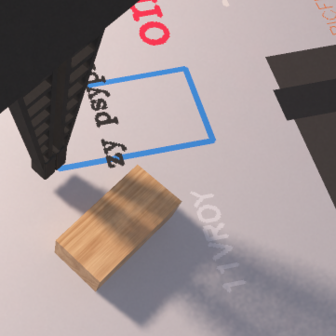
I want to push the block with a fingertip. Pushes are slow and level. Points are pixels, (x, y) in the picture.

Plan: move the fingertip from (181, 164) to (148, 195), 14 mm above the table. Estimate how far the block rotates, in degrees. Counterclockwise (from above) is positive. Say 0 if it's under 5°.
0
